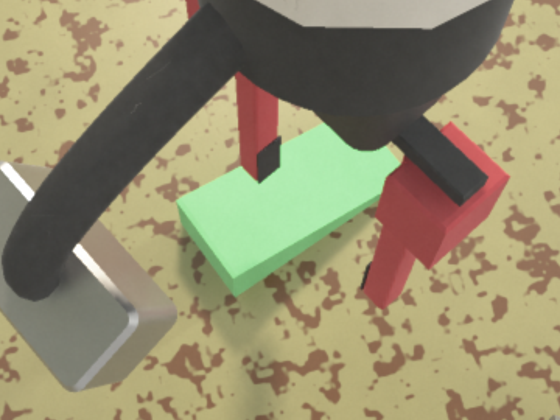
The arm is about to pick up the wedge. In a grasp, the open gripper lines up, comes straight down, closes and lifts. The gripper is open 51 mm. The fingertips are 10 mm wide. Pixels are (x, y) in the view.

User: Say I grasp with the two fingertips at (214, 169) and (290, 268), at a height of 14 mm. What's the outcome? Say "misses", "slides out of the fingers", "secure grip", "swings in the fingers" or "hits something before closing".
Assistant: secure grip
